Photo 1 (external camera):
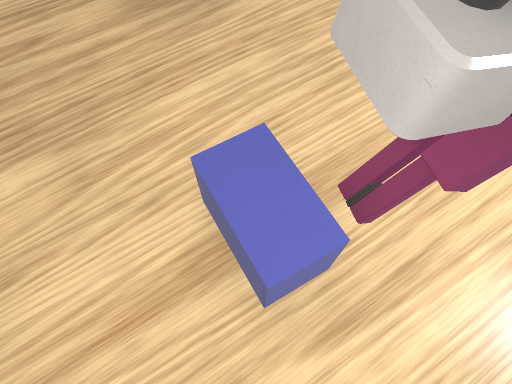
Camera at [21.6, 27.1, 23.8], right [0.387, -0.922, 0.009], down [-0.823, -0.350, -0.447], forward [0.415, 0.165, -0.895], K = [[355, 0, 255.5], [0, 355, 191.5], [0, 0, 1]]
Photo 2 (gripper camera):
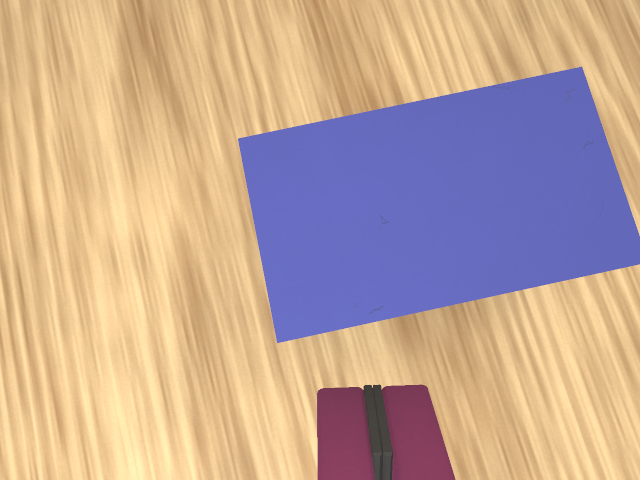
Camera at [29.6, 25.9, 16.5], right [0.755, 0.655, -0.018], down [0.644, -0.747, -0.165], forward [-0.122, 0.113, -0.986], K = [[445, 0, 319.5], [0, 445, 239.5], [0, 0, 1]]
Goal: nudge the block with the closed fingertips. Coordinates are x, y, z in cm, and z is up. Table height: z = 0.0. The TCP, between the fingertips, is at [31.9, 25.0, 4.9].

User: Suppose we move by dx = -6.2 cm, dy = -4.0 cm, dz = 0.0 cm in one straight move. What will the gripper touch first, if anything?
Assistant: Nothing
